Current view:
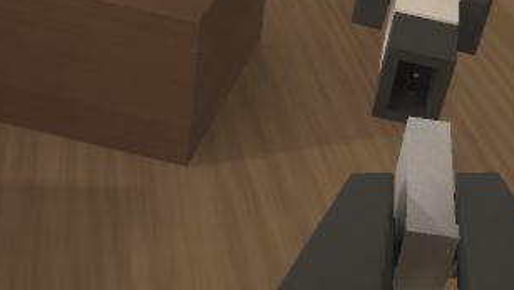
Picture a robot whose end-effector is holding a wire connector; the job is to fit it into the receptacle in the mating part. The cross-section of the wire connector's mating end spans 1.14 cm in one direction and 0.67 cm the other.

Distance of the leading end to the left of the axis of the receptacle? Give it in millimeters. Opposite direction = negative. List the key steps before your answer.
Leading end at [422, 145], receptacle at [412, 89]
Gap along the axis ≈ 11.6 mm
Pushed straight in, it lands at [427, 93]
Its miss has a component of 14.8 px to the right
Scale that way ≈ 5.65 px/mm
Offset = 14.8 / 5.65 = 2.6 mm
Final answer: -2.6
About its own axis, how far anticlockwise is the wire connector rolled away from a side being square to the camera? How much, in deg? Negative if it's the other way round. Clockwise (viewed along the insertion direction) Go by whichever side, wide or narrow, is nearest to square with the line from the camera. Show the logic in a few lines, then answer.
Across its leading end, its midline runs from [402, 142] to [442, 148]
Square to the camera, that would run from [402, 145] to [443, 144]
So it's rolled about 11° clockwise
Final answer: -11
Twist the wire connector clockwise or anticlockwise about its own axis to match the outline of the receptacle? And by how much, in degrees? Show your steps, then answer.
Across its leading end, its midline runs from [402, 142] to [442, 148]
Matched to the receptacle, that would run from [402, 141] to [442, 148]
So it's rolled about 2° anticlockwise
Final answer: 2° clockwise
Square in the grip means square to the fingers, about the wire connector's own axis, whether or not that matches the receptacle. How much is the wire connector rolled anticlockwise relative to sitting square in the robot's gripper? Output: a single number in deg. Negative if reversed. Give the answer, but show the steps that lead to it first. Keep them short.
Across its leading end, its midline runs from [402, 142] to [442, 148]
Square in the fingers, that would run from [402, 145] to [443, 144]
So it's rolled about 11° clockwise
Final answer: -11
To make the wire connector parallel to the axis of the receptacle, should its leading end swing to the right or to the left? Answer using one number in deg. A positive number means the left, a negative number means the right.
-4
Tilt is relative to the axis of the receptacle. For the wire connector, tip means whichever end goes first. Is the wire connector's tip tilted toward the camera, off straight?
No.
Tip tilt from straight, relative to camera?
4° away from the camera.
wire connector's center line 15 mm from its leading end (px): [423, 223]
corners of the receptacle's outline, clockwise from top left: [399, 60], [440, 69], [425, 118], [386, 109]
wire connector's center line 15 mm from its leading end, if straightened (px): [415, 226]
